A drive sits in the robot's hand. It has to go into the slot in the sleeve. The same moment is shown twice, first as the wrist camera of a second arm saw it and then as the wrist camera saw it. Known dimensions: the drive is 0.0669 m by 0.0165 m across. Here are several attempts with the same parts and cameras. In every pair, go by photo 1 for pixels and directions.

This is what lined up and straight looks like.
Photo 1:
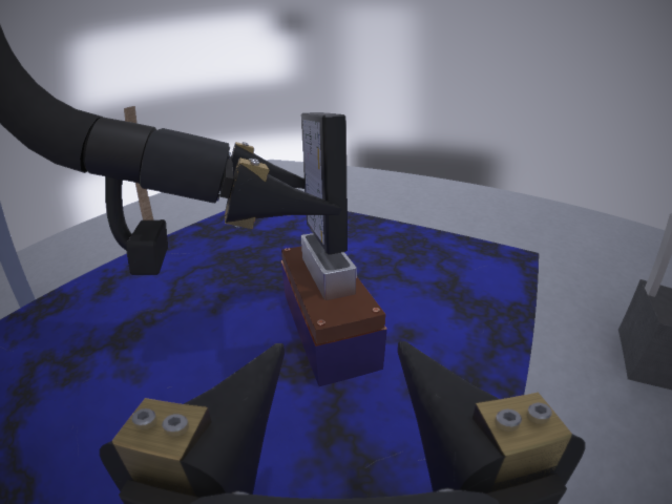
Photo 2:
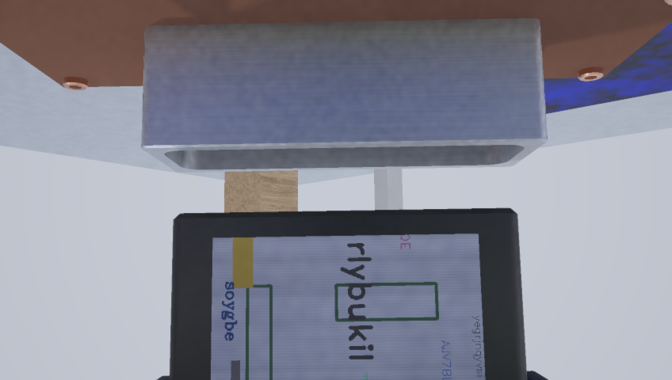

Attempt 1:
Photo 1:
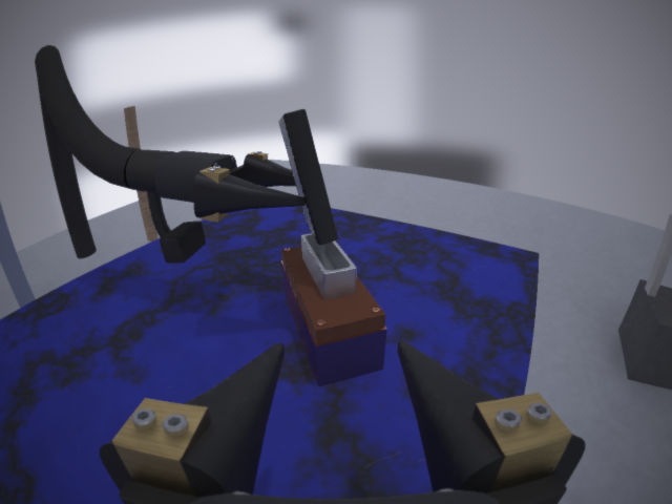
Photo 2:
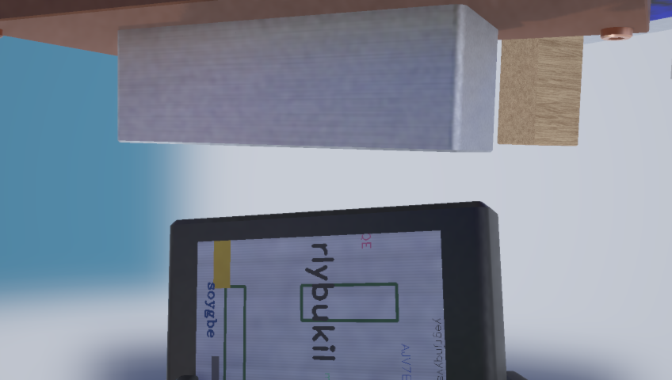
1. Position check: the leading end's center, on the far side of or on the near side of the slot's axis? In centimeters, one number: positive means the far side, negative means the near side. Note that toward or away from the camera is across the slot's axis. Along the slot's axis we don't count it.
0.74
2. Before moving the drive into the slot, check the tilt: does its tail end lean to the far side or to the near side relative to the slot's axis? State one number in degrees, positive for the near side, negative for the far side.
-5
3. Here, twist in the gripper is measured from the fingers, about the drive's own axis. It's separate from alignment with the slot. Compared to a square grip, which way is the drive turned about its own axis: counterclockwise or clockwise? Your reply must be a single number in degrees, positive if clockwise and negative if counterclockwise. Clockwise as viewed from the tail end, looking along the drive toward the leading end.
-21
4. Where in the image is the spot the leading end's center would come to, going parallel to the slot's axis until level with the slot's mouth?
(321, 246)
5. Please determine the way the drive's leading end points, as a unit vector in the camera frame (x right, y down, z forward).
[0.23, 0.90, 0.37]

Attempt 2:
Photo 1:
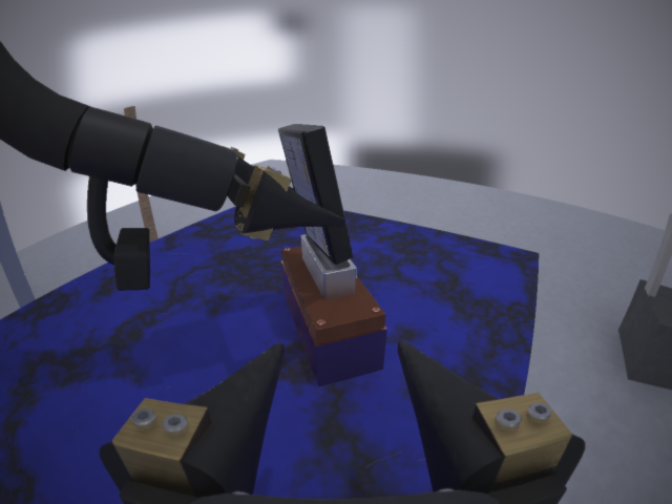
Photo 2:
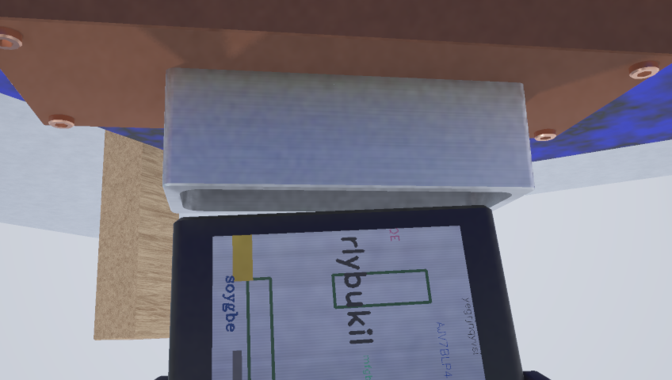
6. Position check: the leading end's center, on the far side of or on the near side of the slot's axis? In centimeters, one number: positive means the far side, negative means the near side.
-0.25
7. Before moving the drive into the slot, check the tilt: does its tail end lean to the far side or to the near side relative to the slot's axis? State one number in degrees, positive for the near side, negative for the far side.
3
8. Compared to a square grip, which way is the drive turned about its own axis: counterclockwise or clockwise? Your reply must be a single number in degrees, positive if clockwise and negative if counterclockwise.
5
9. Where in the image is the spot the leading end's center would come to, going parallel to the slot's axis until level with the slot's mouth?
(328, 250)
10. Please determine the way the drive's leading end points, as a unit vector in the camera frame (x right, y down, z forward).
[0.20, 0.85, 0.48]

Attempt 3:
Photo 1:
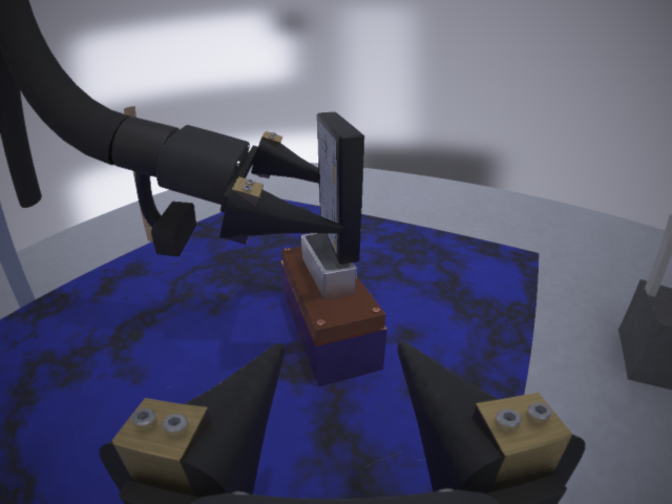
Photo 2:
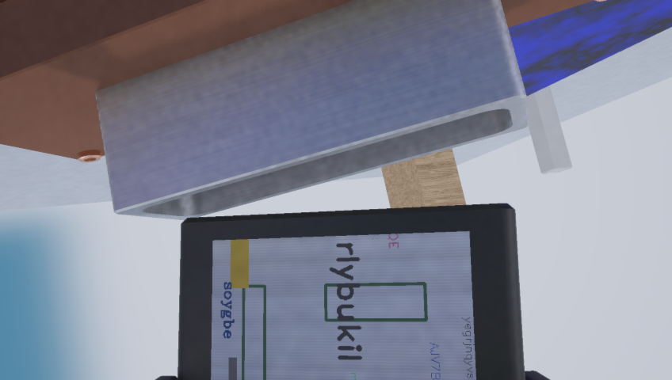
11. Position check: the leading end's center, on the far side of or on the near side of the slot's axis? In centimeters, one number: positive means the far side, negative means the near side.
0.24
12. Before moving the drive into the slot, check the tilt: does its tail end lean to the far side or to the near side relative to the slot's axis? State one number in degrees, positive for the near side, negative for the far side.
11
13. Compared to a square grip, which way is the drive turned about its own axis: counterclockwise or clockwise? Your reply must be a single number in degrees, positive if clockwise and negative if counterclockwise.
-14
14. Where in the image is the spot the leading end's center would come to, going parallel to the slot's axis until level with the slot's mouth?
(338, 248)
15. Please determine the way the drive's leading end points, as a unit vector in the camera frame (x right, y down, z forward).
[0.00, 0.79, 0.61]

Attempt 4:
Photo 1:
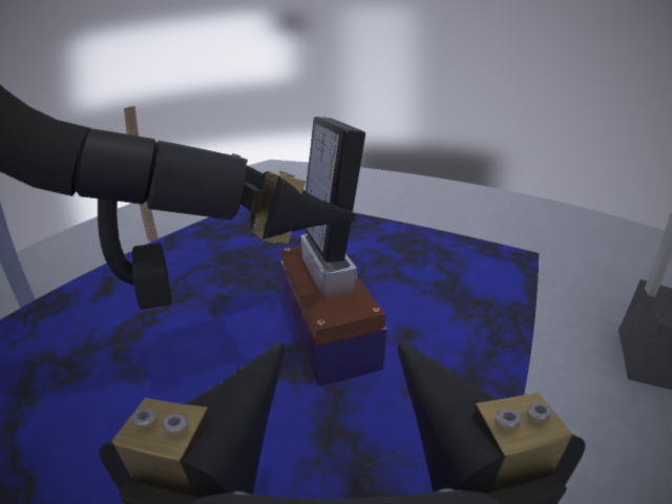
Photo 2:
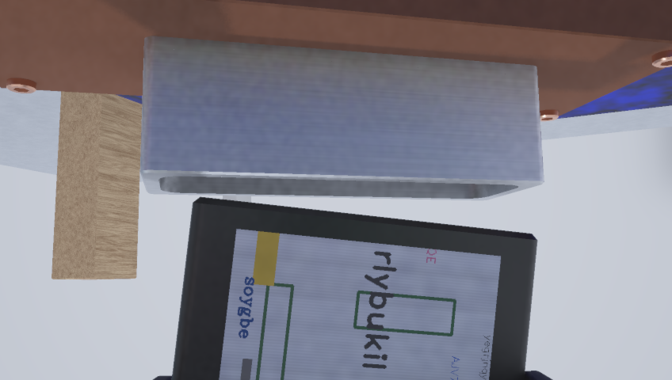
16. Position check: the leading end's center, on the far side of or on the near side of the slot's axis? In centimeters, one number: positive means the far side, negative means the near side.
0.35
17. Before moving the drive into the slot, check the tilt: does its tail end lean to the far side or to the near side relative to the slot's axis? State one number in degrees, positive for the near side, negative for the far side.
3
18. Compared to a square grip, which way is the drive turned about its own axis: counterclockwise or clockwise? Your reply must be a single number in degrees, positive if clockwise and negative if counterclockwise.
11
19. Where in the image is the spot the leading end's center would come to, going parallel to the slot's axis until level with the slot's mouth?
(321, 248)
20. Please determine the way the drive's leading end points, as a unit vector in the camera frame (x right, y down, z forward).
[-0.13, 0.87, 0.48]
